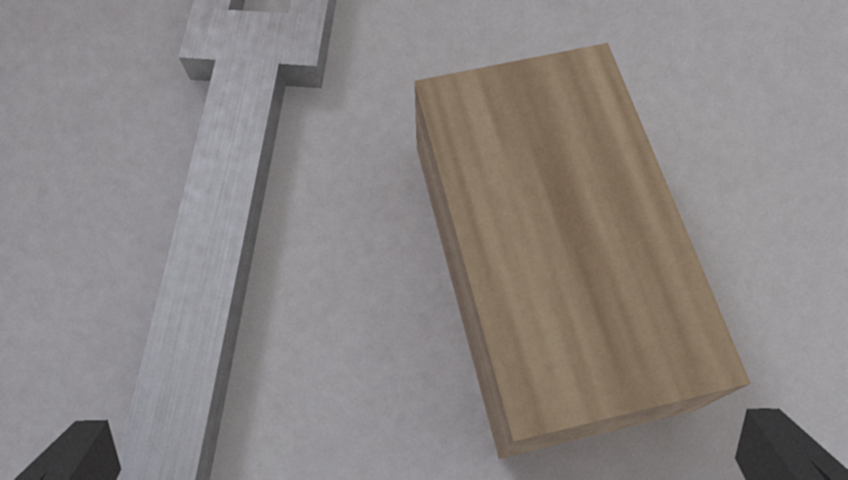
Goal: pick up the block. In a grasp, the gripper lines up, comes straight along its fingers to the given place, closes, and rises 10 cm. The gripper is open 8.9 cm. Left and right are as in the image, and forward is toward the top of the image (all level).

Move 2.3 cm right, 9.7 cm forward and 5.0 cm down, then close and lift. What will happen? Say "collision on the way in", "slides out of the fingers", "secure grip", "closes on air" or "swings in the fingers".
secure grip

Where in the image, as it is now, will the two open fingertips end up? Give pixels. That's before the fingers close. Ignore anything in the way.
(347, 86) and (685, 80)
